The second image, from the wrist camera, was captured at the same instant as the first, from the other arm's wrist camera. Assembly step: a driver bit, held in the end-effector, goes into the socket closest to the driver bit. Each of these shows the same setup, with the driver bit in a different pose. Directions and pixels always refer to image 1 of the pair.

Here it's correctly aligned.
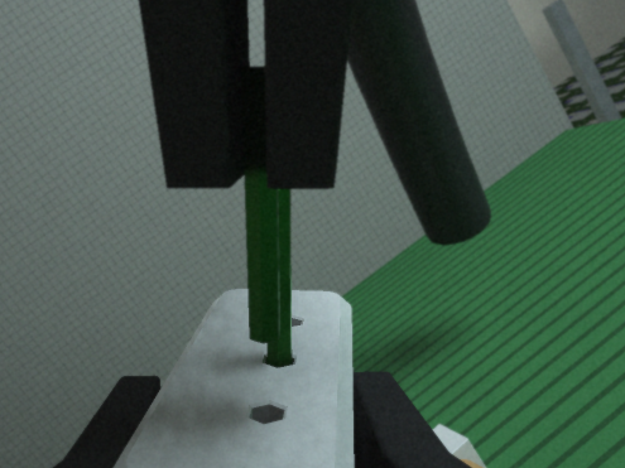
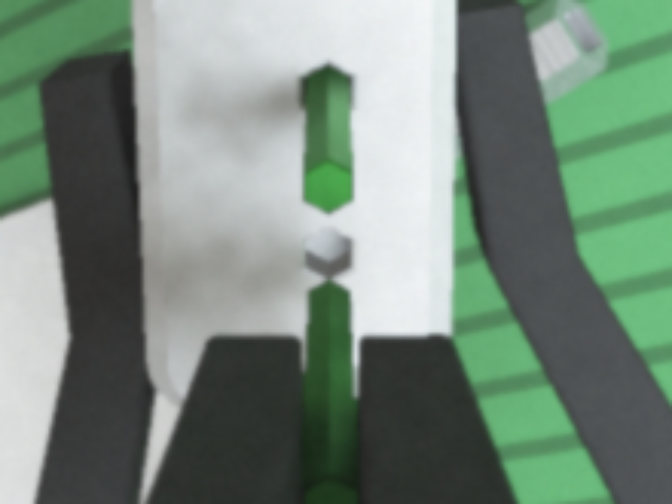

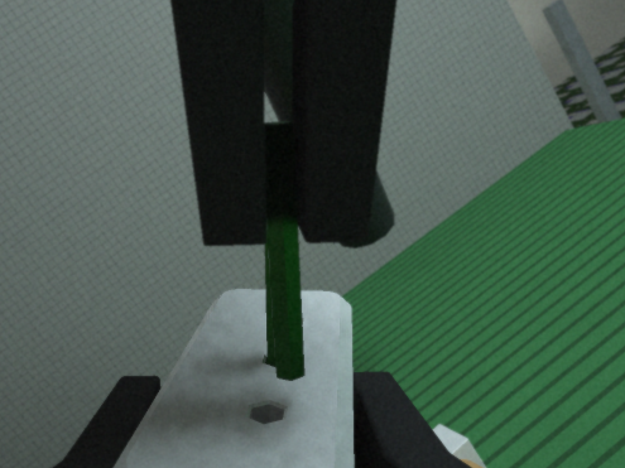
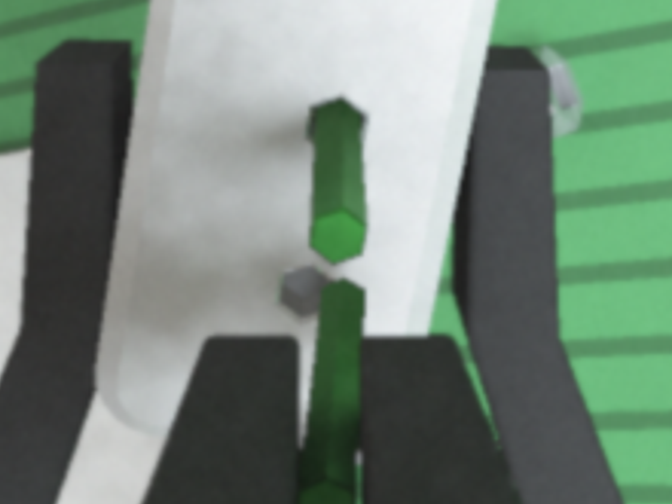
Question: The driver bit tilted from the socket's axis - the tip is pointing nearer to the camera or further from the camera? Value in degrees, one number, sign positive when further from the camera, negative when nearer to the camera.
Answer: 0.8

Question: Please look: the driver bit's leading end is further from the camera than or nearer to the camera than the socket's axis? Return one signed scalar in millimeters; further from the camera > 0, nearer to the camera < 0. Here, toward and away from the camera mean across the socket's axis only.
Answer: 1.6

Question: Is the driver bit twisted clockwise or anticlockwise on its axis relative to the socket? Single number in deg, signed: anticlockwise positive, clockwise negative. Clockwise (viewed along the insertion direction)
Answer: 10.4

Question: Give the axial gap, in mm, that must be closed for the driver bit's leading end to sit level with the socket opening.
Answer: 4.7 mm

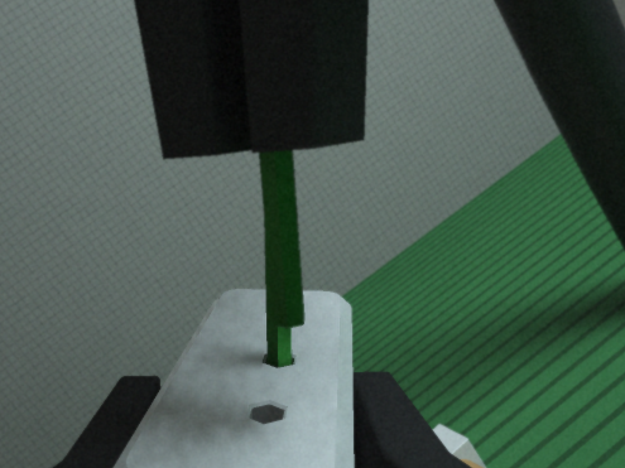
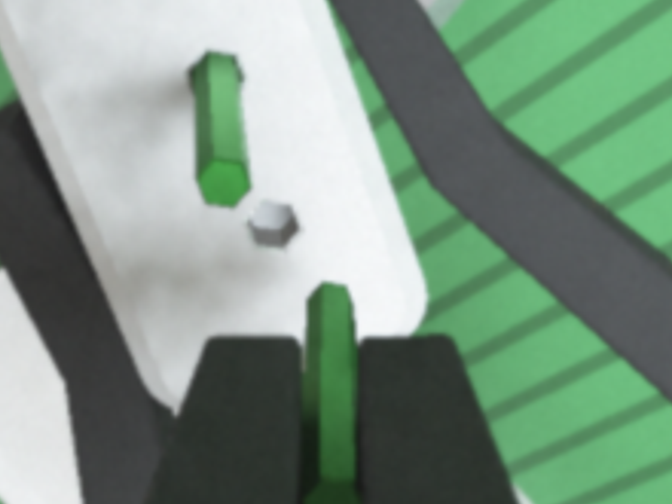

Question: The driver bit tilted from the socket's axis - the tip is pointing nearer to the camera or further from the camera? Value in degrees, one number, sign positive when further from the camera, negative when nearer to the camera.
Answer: -4.7

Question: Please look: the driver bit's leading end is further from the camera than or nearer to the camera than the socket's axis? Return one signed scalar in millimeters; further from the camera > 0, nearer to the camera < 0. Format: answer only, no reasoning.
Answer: -2.8

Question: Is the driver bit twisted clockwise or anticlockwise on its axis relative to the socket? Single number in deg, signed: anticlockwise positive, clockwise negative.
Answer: 1.4

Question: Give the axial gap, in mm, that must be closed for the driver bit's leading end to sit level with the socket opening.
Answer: 14.0 mm
